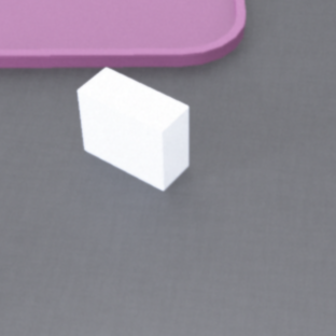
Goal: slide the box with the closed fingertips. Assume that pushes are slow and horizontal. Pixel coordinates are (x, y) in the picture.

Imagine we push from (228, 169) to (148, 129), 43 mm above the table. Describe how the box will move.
It slides, and turns clockwise by about 15° (seen from above).
